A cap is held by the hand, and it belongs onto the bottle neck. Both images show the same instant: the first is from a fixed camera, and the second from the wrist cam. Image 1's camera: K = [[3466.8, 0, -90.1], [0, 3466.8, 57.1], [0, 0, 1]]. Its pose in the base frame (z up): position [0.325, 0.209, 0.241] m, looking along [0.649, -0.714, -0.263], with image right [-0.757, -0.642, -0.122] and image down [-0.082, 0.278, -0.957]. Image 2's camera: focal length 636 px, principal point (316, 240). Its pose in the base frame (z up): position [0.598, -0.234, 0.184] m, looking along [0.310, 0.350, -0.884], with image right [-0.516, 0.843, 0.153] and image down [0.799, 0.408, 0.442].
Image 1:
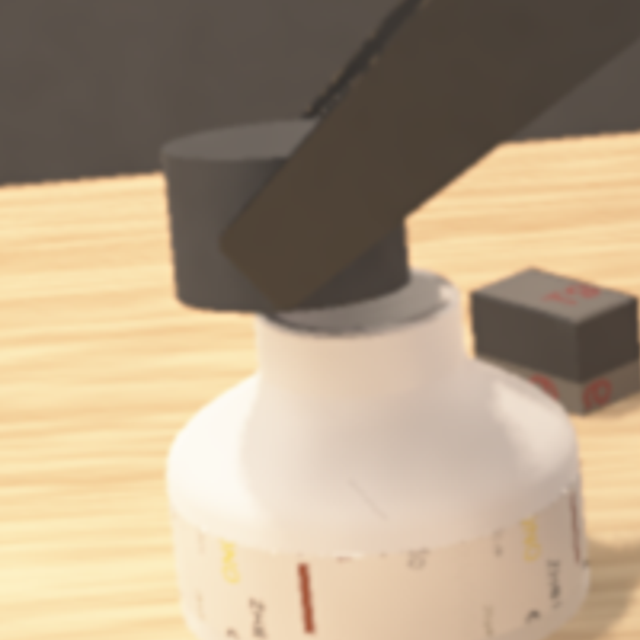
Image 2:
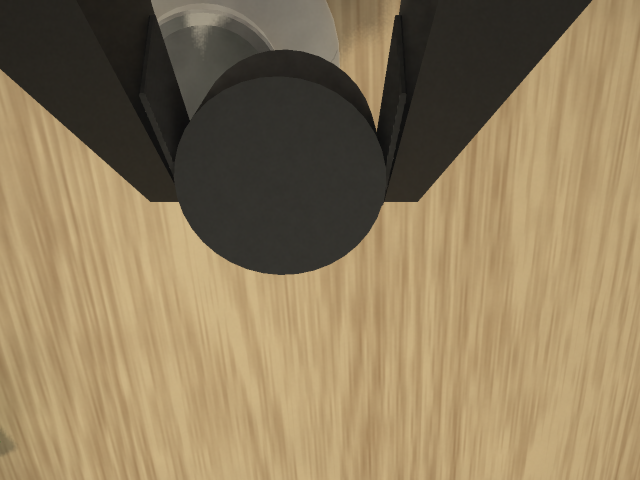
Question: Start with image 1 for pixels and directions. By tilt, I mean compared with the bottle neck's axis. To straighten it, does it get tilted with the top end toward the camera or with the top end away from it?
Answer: Top toward
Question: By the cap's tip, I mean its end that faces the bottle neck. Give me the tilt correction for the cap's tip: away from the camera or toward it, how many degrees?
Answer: Away from the camera, 9°
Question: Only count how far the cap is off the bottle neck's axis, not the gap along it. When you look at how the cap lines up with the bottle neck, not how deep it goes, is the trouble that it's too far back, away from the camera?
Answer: No
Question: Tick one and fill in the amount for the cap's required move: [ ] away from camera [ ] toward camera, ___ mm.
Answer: Away from camera, 14.7 mm
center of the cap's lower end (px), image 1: (293, 289)
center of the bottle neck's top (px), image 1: (356, 298)
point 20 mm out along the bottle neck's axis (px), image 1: (344, 178)
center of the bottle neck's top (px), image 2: (207, 93)
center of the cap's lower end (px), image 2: (286, 140)
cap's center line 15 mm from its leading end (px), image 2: (282, 165)
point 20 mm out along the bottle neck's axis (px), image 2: (207, 119)
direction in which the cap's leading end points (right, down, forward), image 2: [0.00, -0.45, 0.89]
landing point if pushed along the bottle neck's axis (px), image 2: (282, 129)
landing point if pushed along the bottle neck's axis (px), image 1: (297, 335)
